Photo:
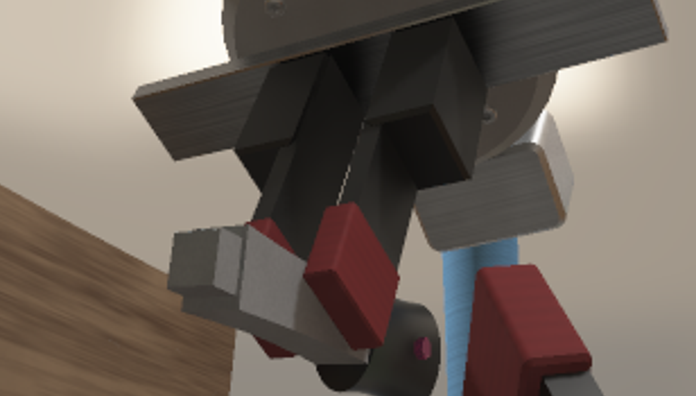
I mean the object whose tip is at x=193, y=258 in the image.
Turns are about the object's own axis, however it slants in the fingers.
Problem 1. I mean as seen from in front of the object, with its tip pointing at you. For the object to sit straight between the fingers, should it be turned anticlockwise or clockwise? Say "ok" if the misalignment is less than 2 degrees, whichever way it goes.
anticlockwise

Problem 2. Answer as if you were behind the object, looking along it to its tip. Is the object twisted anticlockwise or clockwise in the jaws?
anticlockwise
